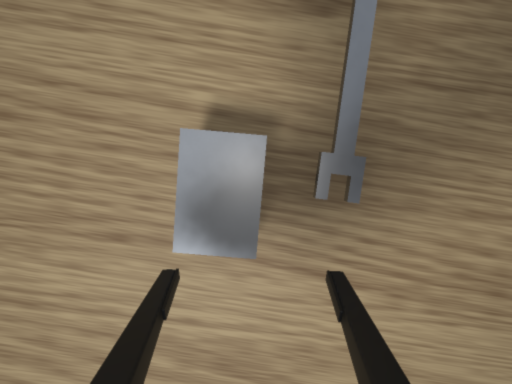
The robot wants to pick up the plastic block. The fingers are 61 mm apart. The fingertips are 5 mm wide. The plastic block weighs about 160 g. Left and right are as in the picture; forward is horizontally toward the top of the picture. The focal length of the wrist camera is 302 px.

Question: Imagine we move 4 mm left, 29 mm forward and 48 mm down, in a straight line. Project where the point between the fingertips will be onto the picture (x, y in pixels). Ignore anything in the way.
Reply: (246, 193)

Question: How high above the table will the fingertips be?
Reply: 50 mm

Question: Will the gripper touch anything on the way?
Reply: Yes.

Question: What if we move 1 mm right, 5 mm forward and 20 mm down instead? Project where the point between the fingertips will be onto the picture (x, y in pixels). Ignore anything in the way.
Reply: (255, 249)

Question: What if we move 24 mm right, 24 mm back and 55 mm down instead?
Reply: (293, 280)

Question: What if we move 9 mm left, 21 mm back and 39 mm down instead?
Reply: (237, 284)

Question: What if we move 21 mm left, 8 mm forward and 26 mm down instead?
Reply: (211, 239)

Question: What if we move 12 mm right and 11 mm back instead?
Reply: (281, 299)

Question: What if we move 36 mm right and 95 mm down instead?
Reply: (302, 226)

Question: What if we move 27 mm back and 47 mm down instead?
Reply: (253, 289)
